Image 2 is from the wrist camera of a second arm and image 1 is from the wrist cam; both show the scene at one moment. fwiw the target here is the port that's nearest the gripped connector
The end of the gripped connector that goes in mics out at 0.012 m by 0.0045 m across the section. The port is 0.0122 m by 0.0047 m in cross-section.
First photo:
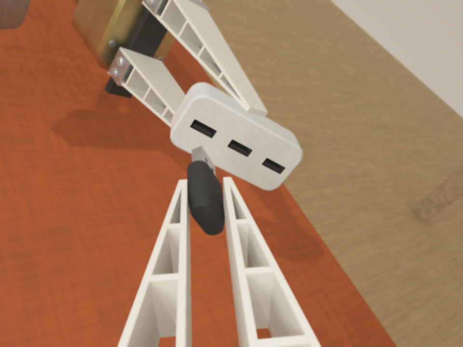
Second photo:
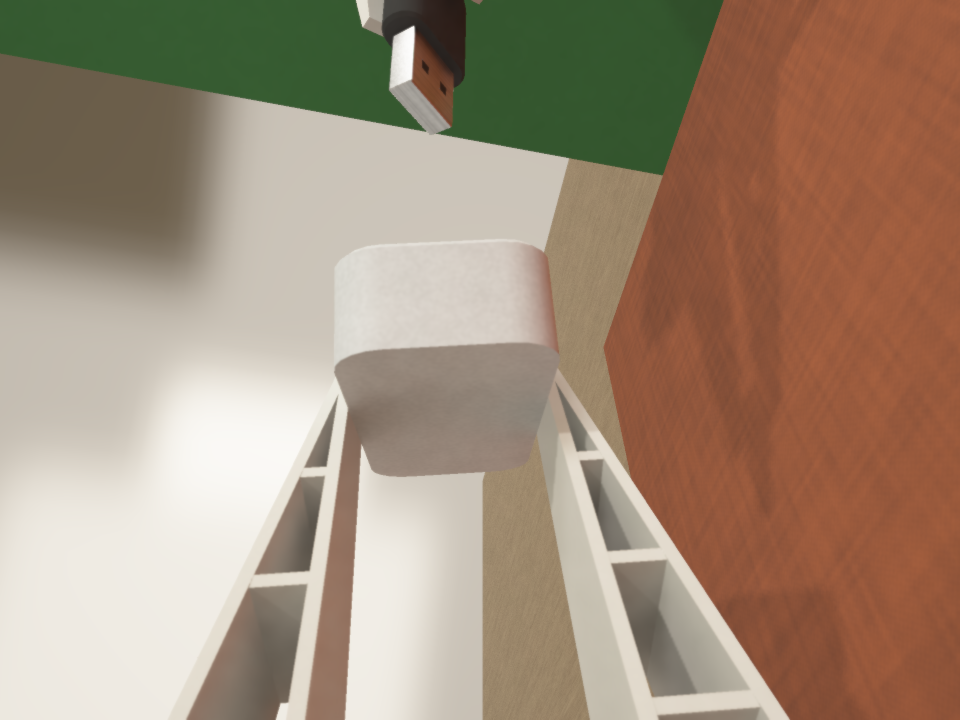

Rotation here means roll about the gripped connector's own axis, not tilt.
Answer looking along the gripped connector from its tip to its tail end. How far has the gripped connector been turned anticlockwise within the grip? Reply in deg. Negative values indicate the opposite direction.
-24.9
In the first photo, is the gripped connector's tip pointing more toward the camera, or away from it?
away
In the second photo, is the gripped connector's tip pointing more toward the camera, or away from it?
toward
